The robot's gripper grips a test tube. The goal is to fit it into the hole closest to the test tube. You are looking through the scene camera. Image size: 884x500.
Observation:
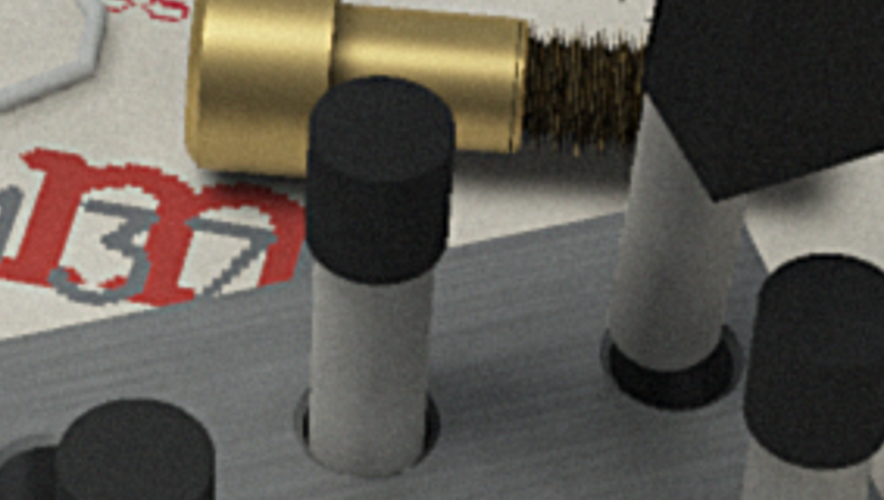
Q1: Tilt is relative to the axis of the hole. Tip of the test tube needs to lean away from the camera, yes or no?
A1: No

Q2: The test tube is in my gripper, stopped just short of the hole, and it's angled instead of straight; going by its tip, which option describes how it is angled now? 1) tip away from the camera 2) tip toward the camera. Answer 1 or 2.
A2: 1

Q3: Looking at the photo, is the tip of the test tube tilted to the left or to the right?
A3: To the left.

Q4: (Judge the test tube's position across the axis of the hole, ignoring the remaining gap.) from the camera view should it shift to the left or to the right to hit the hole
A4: to the right

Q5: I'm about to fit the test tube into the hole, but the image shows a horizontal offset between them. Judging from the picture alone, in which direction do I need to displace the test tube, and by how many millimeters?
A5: Right, 1 mm.
